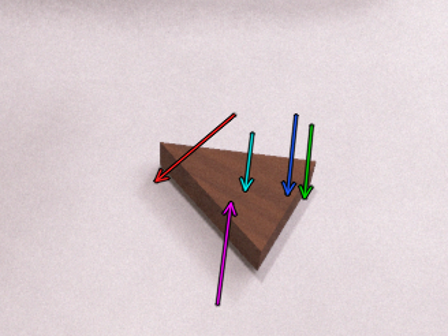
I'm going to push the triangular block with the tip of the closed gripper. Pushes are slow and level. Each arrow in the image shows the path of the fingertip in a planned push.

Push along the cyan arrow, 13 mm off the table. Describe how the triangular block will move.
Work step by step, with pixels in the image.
The push goes from [252, 133] to [245, 189].
In the image, it goes mostly down.
The center of mass is at [243, 194].
The push's line passes through the center of mass.
Pushing down, through the center of mass, slides it with almost no turn.
Answer: It slides along with almost no turn.
